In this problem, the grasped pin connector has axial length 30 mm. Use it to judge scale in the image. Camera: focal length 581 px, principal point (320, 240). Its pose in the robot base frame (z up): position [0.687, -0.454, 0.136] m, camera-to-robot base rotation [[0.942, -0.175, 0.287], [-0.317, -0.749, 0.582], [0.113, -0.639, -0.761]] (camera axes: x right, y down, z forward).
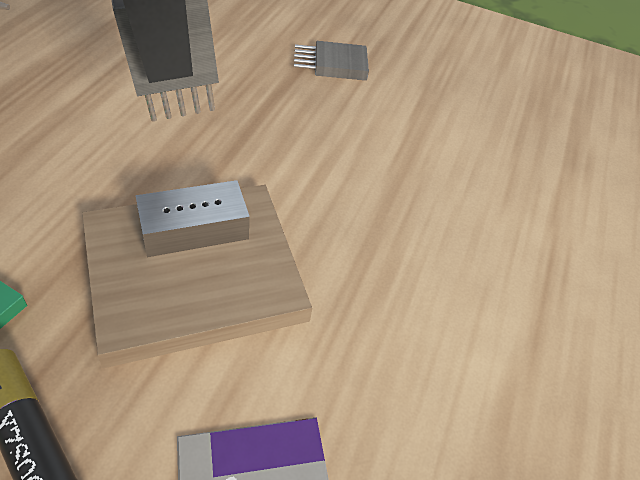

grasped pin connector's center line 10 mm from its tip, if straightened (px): (180, 79)

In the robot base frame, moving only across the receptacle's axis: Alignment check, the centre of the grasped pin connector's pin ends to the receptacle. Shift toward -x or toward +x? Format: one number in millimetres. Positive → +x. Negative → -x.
0

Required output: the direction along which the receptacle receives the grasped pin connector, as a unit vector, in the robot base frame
[0.00, 0.00, -1.00]
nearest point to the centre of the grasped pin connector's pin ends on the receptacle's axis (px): (186, 124)

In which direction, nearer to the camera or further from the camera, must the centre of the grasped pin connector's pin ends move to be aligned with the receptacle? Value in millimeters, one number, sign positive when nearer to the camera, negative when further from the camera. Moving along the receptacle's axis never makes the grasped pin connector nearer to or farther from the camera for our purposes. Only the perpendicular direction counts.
4

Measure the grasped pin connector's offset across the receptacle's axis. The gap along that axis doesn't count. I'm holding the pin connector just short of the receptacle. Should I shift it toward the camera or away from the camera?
I should shift it toward the camera.
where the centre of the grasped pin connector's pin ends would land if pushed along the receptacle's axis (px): (190, 196)
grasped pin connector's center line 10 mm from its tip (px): (176, 79)

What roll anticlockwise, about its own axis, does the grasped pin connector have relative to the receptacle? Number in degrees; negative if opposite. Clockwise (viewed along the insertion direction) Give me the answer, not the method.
-1

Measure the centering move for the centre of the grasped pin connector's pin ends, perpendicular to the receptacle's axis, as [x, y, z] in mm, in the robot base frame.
[-0.1, -3.7, 0.0]

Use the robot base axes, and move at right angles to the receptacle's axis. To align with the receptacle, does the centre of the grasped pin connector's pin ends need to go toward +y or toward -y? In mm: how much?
4 mm -y
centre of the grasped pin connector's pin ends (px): (183, 114)

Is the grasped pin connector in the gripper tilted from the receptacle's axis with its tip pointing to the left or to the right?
right

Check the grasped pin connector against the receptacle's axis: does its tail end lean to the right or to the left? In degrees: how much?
6 deg left
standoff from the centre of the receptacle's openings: 28 mm

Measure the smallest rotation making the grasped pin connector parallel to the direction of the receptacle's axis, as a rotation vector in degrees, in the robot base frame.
[0, 6, 0]
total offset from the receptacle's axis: 4 mm
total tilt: 6 deg
